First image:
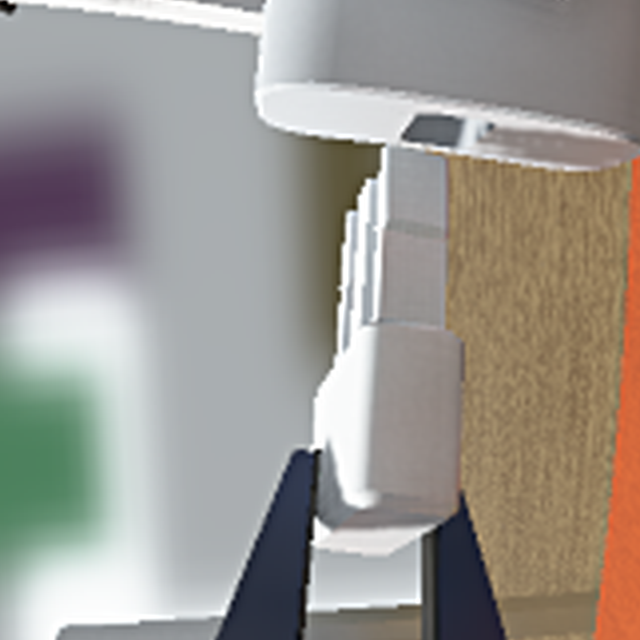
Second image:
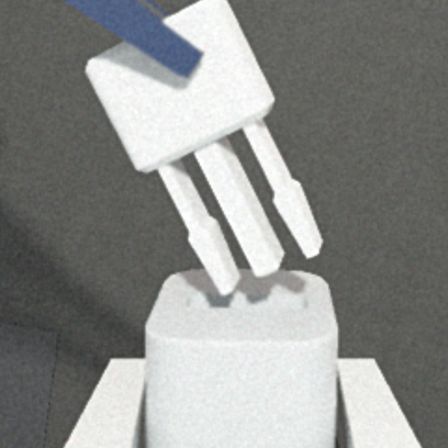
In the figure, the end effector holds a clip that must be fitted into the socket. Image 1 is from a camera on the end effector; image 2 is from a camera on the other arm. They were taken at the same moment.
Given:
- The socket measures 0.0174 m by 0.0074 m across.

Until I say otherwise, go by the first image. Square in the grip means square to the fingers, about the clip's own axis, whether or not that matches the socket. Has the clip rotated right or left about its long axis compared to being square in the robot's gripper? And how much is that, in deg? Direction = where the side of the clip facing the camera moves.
right, 9 deg
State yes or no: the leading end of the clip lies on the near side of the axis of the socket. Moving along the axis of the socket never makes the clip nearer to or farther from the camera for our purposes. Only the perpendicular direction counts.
no
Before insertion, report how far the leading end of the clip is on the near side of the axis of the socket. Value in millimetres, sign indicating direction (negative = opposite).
-3.0
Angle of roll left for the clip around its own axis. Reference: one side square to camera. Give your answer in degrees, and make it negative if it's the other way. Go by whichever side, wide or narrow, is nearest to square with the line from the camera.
-16
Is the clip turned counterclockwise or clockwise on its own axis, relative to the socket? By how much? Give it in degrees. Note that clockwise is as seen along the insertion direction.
clockwise, 10 deg
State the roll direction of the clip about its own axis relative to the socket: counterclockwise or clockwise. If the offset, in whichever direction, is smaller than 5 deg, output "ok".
clockwise
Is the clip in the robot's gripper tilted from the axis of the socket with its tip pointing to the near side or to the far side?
far side
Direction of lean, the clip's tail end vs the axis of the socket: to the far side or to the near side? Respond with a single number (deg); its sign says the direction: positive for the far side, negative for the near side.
-27
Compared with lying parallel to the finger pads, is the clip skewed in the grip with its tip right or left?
left
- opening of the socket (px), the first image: (443, 132)
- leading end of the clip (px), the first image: (395, 189)
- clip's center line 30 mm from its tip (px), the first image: (379, 466)
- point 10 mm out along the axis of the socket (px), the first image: (433, 229)
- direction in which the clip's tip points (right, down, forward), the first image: [0.09, -0.98, 0.20]
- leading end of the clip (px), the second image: (272, 267)
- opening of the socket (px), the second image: (247, 301)
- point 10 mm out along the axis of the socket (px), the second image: (248, 233)
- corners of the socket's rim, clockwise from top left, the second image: (189, 293), (306, 295), (308, 309), (185, 307)
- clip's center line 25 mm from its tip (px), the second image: (190, 105)
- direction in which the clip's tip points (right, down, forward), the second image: [0.44, 0.88, 0.16]
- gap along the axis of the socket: 6.0 mm
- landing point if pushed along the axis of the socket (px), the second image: (271, 309)
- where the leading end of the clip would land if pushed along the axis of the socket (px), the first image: (401, 132)
